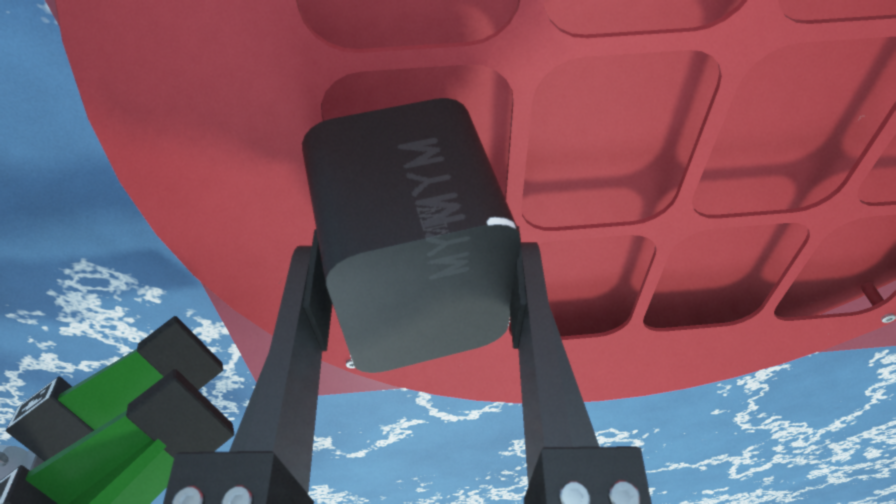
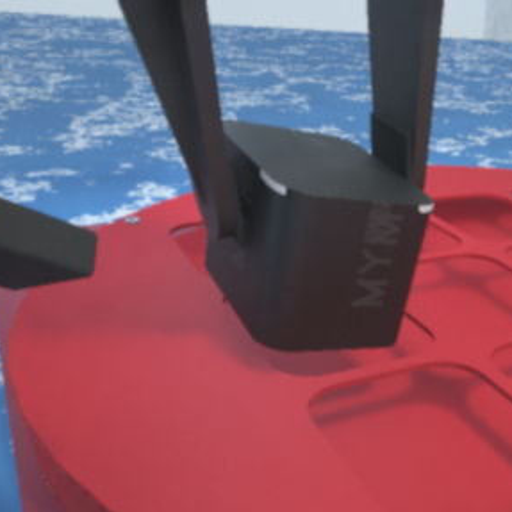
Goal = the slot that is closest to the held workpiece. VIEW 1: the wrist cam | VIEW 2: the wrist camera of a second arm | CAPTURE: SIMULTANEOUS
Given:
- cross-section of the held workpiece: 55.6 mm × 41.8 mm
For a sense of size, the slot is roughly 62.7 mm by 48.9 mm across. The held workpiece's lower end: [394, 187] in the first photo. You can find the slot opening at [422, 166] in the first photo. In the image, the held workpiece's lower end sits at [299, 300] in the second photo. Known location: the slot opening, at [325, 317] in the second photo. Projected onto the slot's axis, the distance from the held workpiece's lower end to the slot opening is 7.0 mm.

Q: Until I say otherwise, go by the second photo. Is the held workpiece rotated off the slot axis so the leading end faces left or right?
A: left

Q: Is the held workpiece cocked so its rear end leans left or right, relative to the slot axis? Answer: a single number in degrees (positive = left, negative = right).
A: -11.4

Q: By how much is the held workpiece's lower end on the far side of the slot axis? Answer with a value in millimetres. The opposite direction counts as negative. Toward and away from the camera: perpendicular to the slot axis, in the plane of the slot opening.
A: -3.3

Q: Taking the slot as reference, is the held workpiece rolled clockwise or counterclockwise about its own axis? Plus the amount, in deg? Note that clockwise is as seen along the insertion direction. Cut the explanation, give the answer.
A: counterclockwise, 0.5°

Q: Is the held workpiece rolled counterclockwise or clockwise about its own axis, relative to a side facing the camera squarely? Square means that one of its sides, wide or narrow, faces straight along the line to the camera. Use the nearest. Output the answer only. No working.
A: counterclockwise

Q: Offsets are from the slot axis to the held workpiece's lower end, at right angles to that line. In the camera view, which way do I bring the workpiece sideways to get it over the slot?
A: To the right

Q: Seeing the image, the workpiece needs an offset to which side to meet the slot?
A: The right

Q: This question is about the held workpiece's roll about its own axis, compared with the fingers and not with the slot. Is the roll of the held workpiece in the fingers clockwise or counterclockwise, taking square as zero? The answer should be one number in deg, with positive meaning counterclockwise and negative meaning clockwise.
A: 0.0
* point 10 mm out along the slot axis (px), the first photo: [424, 191]
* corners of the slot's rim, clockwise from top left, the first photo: [312, 74], [516, 61], [503, 235], [350, 246]
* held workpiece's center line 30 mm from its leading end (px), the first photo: [420, 276]
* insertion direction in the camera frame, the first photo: [-0.08, -0.76, 0.65]
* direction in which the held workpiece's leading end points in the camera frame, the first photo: [-0.26, -0.79, 0.56]
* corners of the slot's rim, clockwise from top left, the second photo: [212, 290], [354, 269], [450, 347], [284, 384]
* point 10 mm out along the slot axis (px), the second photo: [324, 285]
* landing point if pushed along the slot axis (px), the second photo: [300, 322]
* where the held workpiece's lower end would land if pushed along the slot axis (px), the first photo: [393, 169]
